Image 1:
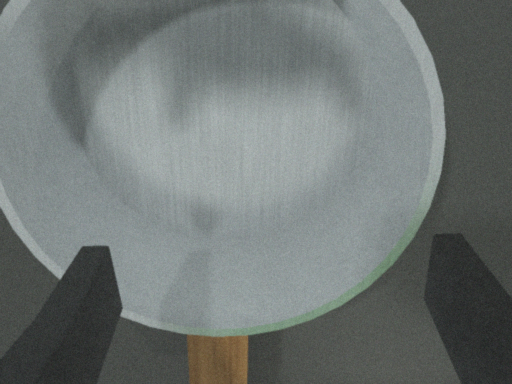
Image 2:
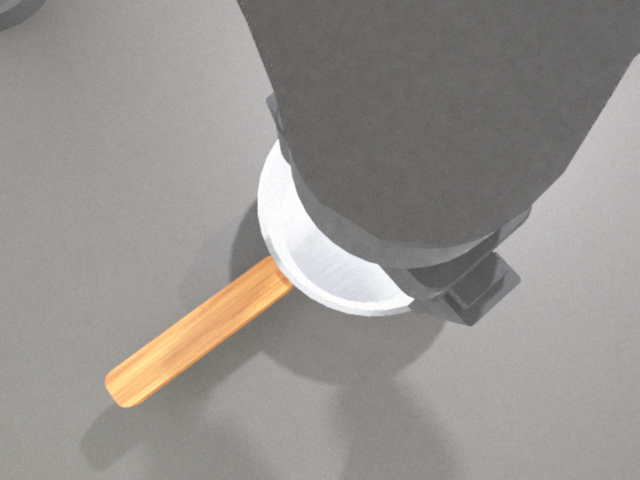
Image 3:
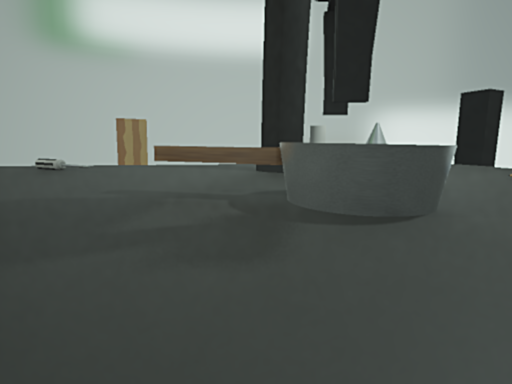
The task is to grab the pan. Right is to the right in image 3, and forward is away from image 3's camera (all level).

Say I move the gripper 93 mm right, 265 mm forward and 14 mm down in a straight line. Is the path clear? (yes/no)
yes
